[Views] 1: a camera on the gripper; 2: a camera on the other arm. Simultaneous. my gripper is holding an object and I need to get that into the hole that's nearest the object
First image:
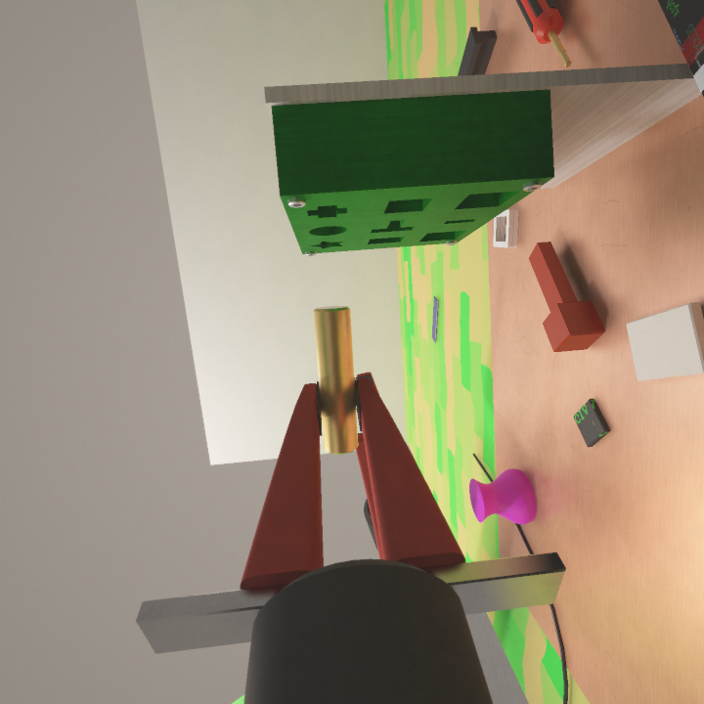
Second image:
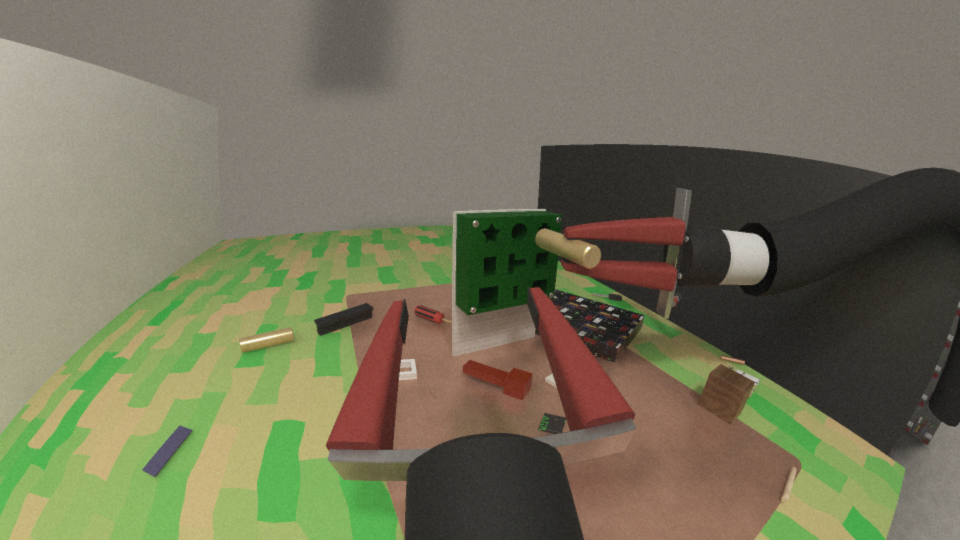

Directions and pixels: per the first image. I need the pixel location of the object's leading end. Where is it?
[331, 307]
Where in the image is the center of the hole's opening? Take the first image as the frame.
[328, 231]
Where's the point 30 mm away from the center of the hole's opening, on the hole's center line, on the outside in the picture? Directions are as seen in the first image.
[333, 292]
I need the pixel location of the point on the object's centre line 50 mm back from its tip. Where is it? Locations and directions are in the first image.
[338, 405]
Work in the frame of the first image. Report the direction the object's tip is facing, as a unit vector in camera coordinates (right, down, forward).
[-0.06, -0.98, -0.18]
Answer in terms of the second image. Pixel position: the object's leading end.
[543, 238]
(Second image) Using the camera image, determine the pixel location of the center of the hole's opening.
[519, 232]
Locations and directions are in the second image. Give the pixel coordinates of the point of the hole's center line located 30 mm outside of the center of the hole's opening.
[537, 238]
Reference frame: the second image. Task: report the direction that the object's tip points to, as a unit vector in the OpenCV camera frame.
[-0.35, -0.27, 0.89]
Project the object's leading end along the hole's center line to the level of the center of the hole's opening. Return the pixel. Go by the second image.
[520, 230]
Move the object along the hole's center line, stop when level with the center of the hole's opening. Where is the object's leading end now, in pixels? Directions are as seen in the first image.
[324, 230]
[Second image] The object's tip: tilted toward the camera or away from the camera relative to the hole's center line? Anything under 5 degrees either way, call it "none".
away
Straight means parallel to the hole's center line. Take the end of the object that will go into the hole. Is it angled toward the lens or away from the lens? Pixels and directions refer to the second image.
Away from the lens
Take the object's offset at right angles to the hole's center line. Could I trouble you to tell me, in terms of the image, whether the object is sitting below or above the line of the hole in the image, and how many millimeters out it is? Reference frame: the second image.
Above, 2 mm
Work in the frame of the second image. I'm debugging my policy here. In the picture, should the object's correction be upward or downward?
Downward
